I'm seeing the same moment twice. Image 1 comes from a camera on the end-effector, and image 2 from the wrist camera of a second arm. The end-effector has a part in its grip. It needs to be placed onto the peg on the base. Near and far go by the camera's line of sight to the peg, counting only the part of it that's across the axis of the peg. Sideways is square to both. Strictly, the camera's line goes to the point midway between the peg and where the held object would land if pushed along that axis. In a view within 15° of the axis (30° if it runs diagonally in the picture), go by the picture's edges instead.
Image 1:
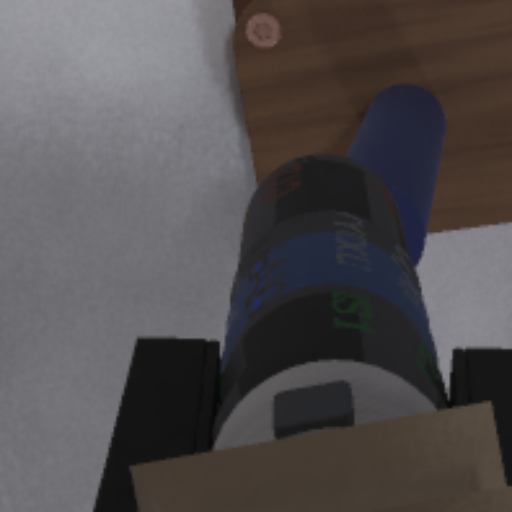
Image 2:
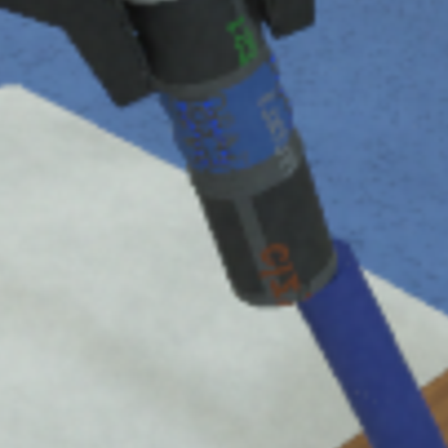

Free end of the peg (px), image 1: [370, 234]
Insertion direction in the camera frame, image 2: [0.54, 0.69, 0.48]
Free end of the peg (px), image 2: [316, 264]
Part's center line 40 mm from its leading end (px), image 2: [208, 54]
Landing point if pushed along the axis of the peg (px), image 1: [324, 228]
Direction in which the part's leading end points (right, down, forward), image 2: [0.41, 0.74, 0.53]
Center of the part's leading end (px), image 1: [322, 232]
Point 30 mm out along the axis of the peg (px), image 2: [235, 115]
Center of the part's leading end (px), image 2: [283, 272]

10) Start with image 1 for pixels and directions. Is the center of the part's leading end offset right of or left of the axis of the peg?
Left

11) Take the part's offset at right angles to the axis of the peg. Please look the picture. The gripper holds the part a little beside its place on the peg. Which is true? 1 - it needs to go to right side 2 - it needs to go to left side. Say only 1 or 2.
1
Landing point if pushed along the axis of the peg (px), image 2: [287, 278]
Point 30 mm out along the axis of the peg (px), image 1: [337, 338]
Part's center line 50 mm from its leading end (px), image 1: [333, 457]
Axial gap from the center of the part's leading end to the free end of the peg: 1.3 mm

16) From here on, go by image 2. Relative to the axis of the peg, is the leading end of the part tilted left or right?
Left

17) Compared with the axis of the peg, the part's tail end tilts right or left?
Right
